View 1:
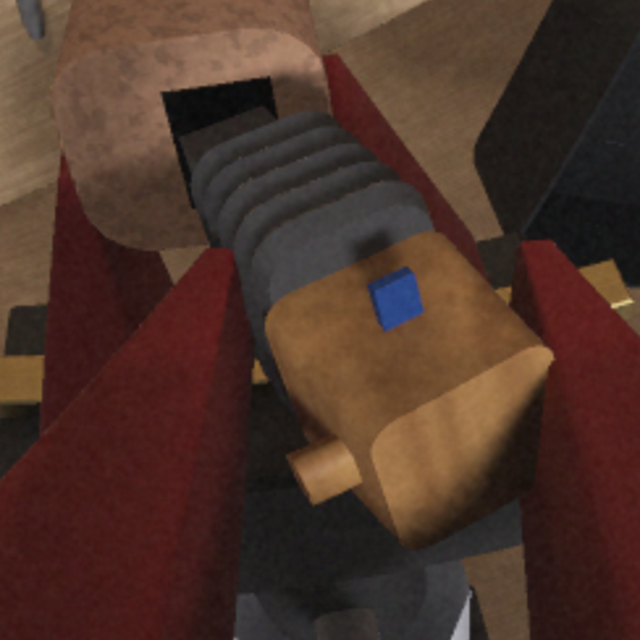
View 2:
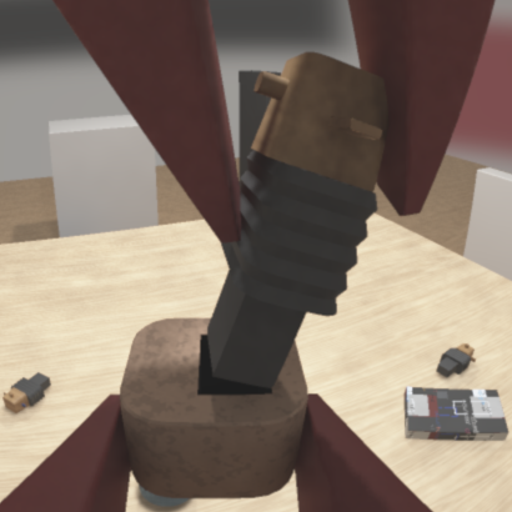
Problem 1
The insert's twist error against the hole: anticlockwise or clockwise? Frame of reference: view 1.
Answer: The twist error is anticlockwise.

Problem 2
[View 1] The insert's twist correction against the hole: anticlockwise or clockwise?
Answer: The twist correction is clockwise.

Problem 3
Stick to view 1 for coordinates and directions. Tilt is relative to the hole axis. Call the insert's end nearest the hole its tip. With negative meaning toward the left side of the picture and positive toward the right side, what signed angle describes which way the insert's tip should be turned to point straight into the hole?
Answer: +17°

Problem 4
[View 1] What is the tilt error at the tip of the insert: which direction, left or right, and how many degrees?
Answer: Left, 17°

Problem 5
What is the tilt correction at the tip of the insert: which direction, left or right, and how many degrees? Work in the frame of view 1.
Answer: Right, 17°

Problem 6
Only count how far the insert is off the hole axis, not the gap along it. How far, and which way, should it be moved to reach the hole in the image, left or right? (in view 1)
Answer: 0.7 mm left

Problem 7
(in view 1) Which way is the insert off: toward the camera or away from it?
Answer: Away from the camera, 2.5 mm.

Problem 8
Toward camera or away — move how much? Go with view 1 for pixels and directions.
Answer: 2.5 mm toward the camera.

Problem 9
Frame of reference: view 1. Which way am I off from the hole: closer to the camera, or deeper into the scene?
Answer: Deeper into the scene.

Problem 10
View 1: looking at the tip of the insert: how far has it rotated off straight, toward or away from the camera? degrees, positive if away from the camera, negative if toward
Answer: +11°

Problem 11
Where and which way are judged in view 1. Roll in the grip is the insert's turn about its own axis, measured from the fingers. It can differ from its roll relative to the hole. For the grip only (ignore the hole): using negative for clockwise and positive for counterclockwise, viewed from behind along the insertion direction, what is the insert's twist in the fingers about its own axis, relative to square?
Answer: 11°

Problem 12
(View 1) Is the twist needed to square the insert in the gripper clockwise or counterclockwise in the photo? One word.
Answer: clockwise
